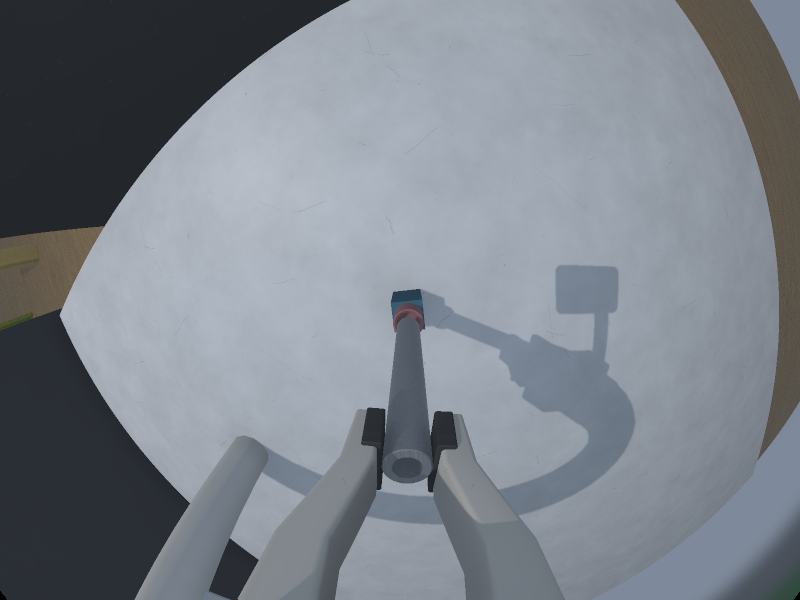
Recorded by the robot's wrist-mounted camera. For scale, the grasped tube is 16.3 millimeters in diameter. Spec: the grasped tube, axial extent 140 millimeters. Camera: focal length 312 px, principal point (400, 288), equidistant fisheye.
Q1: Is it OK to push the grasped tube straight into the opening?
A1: Yes. It's lined up and straight, so push it straight in.
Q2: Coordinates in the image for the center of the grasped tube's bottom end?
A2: (408, 327)
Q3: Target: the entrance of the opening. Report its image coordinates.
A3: (408, 323)
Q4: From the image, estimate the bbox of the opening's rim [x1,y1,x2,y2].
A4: [397, 313, 419, 334]
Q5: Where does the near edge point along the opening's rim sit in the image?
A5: (408, 313)
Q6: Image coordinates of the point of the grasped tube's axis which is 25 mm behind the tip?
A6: (408, 340)
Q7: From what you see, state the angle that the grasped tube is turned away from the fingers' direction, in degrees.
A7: 9
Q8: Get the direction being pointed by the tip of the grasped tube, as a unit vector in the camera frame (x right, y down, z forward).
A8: [0.02, -0.20, 0.98]
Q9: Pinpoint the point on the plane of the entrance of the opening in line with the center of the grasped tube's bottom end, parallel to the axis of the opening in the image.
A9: (408, 323)
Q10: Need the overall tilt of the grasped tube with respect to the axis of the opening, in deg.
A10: 0
